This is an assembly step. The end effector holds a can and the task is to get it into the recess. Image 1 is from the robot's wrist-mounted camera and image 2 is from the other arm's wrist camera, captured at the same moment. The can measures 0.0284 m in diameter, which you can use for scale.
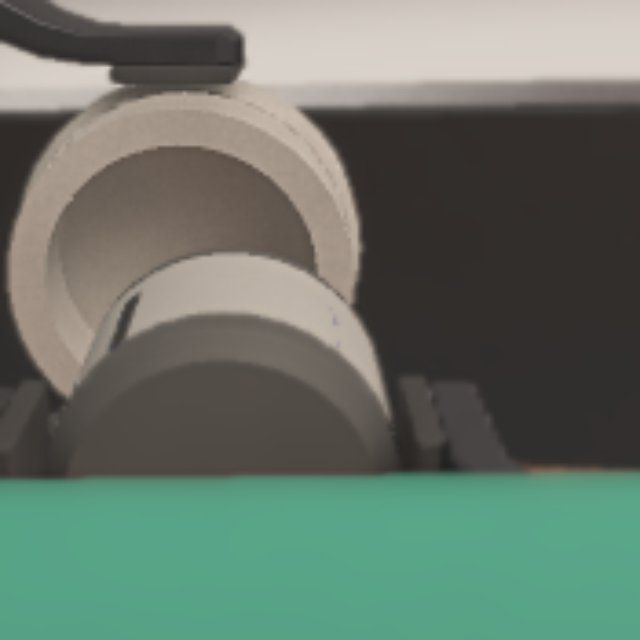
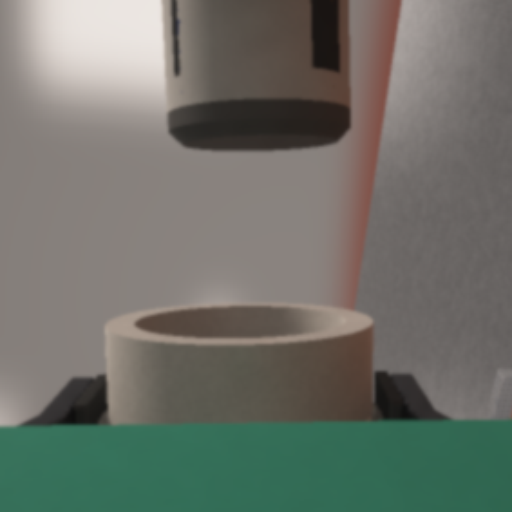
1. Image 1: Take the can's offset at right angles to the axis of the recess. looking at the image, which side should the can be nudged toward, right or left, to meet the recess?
left

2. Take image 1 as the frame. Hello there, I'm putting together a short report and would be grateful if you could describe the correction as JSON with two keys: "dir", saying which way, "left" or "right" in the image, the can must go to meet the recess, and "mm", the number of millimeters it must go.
{"dir": "left", "mm": 7.0}

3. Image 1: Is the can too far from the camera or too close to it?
Too far from the camera, by 2.0 mm.

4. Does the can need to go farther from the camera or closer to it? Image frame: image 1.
Closer to the camera, by 2.0 mm.
